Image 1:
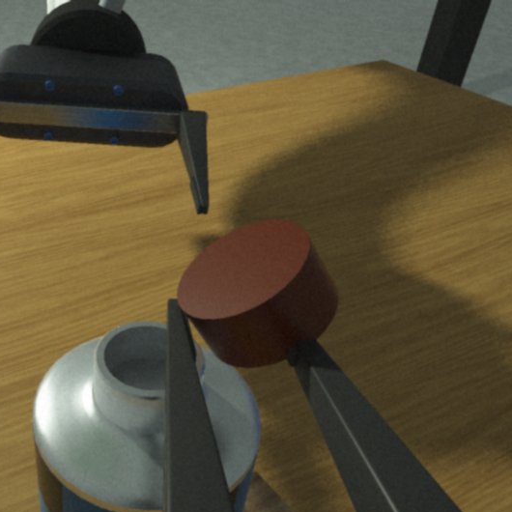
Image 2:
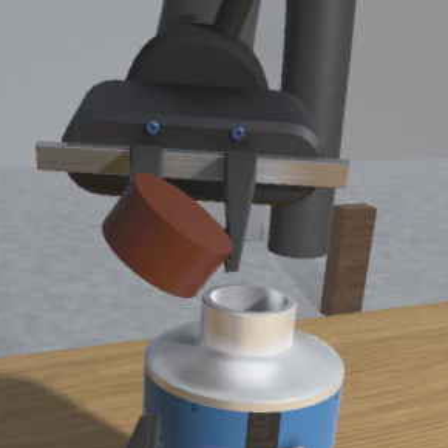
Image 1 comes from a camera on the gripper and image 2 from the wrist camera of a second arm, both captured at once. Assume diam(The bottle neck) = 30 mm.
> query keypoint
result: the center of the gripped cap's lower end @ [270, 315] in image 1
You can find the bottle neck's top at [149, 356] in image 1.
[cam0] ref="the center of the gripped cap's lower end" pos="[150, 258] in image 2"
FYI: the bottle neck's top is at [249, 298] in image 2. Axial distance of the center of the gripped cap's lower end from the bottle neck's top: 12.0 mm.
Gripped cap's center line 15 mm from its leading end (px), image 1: [244, 274]
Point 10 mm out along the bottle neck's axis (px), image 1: [151, 328]
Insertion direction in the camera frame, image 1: [0.00, 0.81, 0.58]
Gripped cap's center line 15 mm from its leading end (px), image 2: [179, 220]
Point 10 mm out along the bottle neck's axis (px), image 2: [252, 267]
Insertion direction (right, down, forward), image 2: [-0.06, 0.91, 0.42]
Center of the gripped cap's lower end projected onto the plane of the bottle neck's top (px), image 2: [149, 295]
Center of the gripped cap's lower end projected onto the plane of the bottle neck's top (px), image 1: [263, 349]
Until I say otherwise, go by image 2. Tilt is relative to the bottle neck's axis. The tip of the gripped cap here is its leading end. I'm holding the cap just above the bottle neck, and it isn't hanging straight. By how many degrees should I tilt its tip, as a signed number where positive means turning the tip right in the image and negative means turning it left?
33.6°
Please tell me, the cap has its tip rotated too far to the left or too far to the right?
Too far to the left.
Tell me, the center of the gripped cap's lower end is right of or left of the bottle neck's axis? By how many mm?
Left, 31.1 mm
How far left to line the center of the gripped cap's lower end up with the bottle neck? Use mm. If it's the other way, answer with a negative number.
-31.1
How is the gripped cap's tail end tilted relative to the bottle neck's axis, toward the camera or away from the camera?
Toward
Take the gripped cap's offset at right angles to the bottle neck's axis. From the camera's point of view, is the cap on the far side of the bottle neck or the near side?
The near side
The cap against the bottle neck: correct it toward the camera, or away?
away
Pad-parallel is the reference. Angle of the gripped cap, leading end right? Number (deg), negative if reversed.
-33.5
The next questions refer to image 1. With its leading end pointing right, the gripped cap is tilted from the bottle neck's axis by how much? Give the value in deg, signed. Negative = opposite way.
33.8
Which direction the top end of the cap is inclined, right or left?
It is inclined to the left.
